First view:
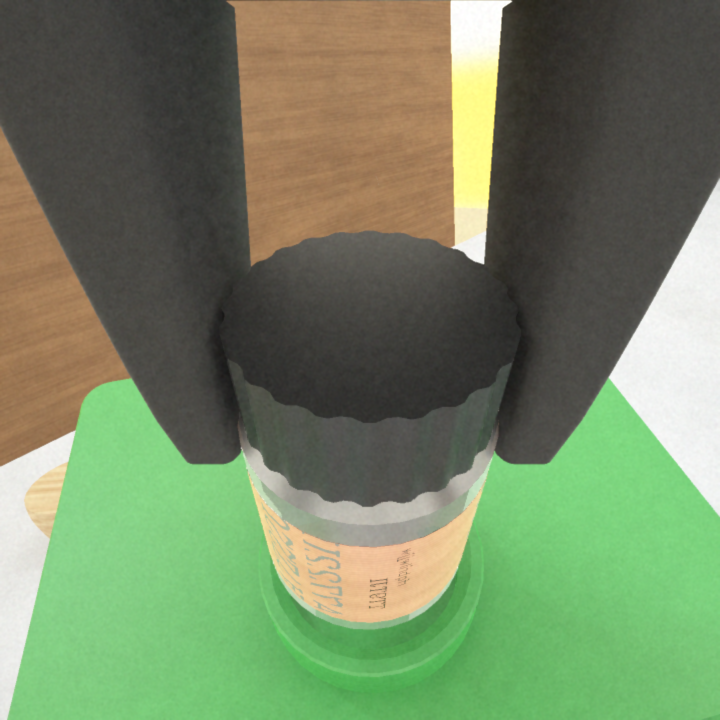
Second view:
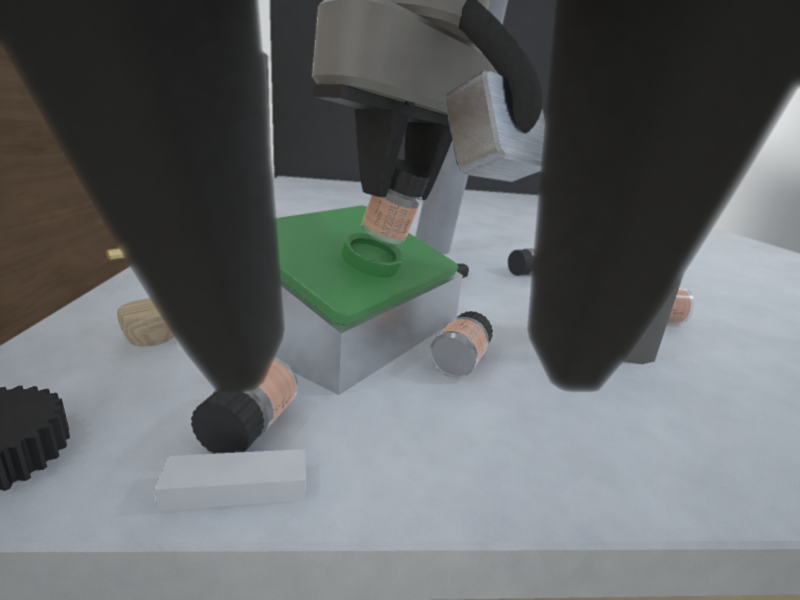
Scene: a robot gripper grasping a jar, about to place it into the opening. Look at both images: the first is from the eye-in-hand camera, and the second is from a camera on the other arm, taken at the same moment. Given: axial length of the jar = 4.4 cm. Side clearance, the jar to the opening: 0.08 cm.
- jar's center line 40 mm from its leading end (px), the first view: [369, 338]
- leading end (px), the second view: [382, 234]
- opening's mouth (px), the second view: [374, 247]
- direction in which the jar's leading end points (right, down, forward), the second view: [-0.36, 0.80, 0.48]
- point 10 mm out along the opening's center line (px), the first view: [368, 519]
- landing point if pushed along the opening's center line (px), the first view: [367, 564]
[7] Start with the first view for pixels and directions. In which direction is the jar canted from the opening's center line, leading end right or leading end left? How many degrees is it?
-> left, 2°
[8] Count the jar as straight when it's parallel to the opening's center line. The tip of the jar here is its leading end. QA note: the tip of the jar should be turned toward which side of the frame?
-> Right
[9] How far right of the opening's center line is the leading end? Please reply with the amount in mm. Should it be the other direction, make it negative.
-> -0.5
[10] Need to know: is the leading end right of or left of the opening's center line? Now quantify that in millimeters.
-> left, 0.5 mm
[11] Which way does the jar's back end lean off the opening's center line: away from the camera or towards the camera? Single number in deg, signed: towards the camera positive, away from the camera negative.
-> 0
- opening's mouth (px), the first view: [370, 548]
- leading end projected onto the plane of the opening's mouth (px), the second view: [376, 250]
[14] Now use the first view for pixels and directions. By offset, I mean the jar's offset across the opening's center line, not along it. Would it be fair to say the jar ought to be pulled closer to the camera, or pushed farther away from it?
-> pushed
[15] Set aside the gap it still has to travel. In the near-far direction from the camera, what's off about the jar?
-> It's too near the camera.
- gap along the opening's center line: 11.2 mm
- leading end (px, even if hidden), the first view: [365, 532]
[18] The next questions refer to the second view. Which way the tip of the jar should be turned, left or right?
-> It should be turned to the right.
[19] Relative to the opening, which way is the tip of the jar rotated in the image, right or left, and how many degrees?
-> Left, 2 degrees
